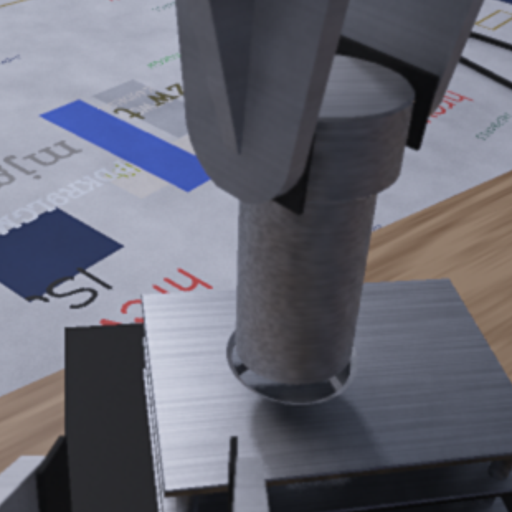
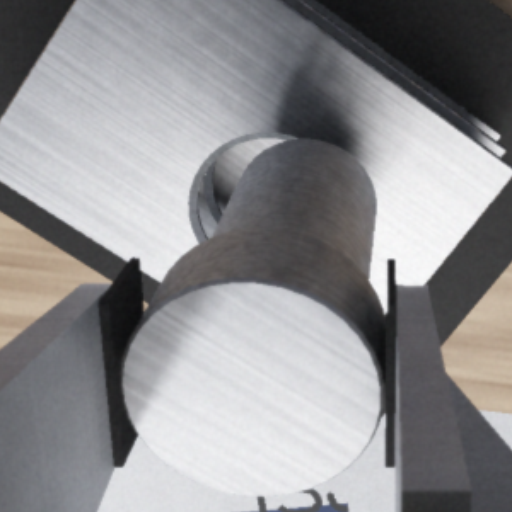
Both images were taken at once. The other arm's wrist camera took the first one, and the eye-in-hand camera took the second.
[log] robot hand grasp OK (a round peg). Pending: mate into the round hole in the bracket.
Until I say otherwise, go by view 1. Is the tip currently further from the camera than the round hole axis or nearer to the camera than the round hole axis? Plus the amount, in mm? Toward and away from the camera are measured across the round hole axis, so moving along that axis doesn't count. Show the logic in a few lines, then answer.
View 1: tip at (293, 345), round hole at (292, 354)
View 2: tip at (306, 204), round hole at (270, 210)
Let g be the gap along the axis, d the offset away from view 1's camera, and s the offset to the right in view 1
s ≈ -0.1 mm
In view 1 it looks 2.1 mm out along the axis: 0.72 g + 0.69 d = 2.1
In view 2 it looks 5.9 mm across the axis (right is positive): -0.55 d - 0.83 s = 5.9
Solving: g = 13.1 mm, d = -10.6 mm
Answer: 10.6 mm nearer
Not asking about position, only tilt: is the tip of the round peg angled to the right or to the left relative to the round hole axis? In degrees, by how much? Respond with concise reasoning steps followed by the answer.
Tip at (293, 345)
30 mm back along its center line: (304, 224)
If it were straight, that would be at (312, 232)
The difference has a component of 9.0 px to the left
At about 5.18 px/mm, that's 9.0 / 5.18 = 1.7 mm
Its tail end leans asin(1.7 / 30) = 3° that way, so its tip points to the right
Answer: 3° right
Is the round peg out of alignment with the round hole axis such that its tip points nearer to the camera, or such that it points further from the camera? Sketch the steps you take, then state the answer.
Tip at (293, 345)
30 mm back along its center line: (304, 224)
If it were straight, that would be at (312, 232)
The difference has a component of 6.7 px further from the camera
At about 2.92 px/mm, that's 6.7 / 2.92 = 2.3 mm
Its tail end leans asin(2.3 / 30) = 4° that way, so its tip points nearer to the camera
Answer: Nearer
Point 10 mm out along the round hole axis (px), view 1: (297, 324)
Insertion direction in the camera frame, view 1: [-0.09, 0.70, 0.70]
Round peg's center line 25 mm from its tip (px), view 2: (288, 269)
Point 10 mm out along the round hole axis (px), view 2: (263, 228)
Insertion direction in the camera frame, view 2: [-0.02, -0.29, 0.96]
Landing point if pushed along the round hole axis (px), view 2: (312, 183)
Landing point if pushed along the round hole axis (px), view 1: (286, 385)
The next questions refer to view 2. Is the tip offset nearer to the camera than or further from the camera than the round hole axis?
Nearer
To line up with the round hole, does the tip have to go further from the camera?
Yes
